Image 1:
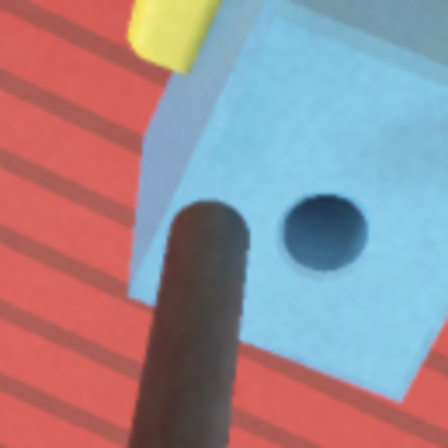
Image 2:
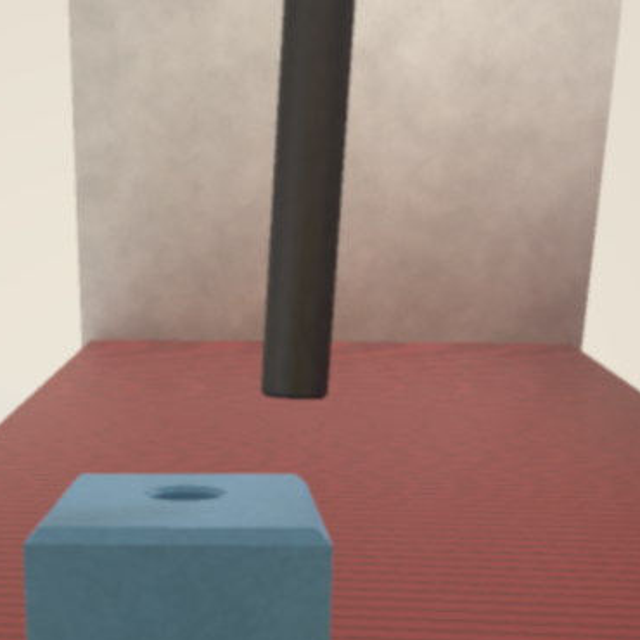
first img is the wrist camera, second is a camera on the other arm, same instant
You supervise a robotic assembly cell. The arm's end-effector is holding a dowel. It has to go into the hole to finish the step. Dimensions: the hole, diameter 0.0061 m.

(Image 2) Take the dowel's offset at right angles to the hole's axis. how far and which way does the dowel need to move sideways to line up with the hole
9 mm left
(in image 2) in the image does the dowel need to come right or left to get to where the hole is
left
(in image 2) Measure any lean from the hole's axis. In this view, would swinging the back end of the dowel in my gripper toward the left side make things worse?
No
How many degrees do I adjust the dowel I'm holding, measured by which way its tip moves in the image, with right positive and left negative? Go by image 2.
3°
